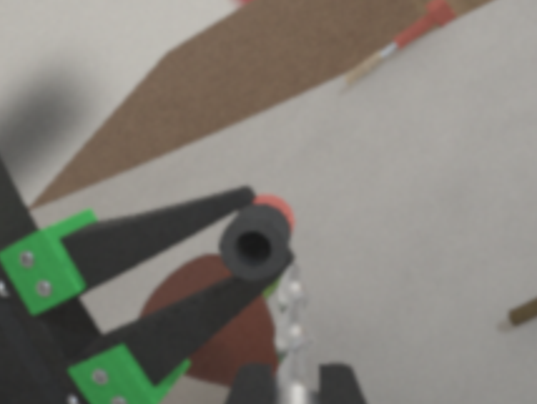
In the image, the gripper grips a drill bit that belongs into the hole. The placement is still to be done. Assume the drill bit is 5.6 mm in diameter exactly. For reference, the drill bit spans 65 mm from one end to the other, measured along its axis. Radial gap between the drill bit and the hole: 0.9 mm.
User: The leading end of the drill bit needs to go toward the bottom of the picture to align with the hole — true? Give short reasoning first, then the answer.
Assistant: Leading end at (295, 278), hole at (252, 248)
Gap along the axis ≈ 18.7 mm
Pushed straight in, it lands at (299, 253)
Its miss has a component of 4.1 px toward the bottom of the picture
Scale that way ≈ 4.91 px/mm
Offset = 4.1 / 4.91 = 0.8 mm
=> No

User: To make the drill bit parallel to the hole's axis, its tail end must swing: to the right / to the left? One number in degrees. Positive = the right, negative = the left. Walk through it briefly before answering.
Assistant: Leading end at (295, 278)
30 mm back along its center line: (295, 376)
If it were straight, that would be at (285, 340)
The difference has a component of 9.7 px to the right
At about 8.26 px/mm, that's 9.7 / 8.26 = 1.2 mm
Its tail end leans asin(1.2 / 30) = 2° that way, so its leading end points to the left
=> -2

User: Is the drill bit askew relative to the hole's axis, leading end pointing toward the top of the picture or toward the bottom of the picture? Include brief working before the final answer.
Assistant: Leading end at (295, 278)
30 mm back along its center line: (295, 376)
If it were straight, that would be at (285, 340)
The difference has a component of 37.8 px toward the bottom of the picture
At about 7.21 px/mm, that's 37.8 / 7.21 = 5.2 mm
Its tail end leans asin(5.2 / 30) = 10° that way, so its leading end points toward the top of the picture
=> Up
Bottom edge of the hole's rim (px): (252, 266)
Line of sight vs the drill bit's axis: 25°
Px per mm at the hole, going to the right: 5.2
